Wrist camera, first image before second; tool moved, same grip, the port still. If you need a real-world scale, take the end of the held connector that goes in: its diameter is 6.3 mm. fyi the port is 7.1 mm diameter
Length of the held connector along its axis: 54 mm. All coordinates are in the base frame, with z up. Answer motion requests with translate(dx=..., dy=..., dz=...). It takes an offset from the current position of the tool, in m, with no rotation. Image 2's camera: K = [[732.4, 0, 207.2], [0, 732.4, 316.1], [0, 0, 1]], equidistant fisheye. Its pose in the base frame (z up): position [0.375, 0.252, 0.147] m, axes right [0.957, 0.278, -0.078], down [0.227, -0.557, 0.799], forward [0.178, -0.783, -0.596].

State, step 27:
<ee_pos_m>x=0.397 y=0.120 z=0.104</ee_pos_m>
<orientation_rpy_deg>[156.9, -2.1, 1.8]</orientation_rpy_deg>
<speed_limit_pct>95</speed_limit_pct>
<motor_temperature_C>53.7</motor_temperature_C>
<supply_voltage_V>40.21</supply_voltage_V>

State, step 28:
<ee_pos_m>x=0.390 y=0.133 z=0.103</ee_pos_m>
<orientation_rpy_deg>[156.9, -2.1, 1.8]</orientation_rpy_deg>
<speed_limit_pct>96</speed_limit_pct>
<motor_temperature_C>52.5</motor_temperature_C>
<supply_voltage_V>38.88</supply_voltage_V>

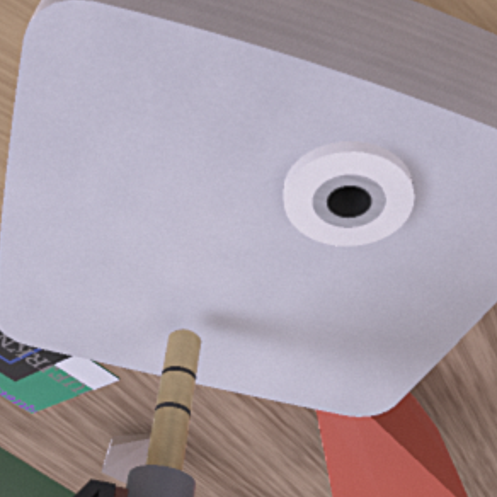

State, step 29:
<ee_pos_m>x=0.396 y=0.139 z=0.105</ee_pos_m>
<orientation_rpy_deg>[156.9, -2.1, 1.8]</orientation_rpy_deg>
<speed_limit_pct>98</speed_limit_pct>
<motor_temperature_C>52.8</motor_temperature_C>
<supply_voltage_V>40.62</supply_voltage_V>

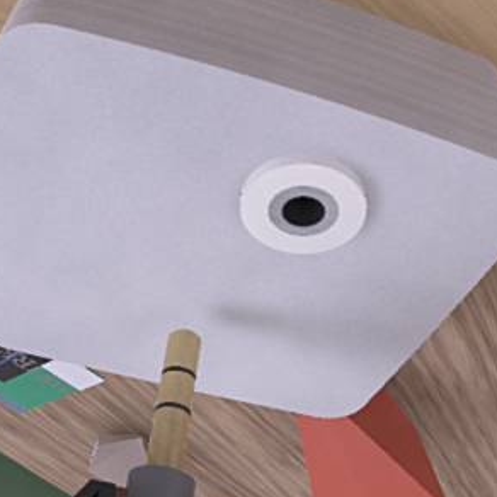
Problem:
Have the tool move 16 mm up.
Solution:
translate(dx=0.000, dy=0.000, dz=0.016)

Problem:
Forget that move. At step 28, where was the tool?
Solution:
x=0.390 y=0.133 z=0.103
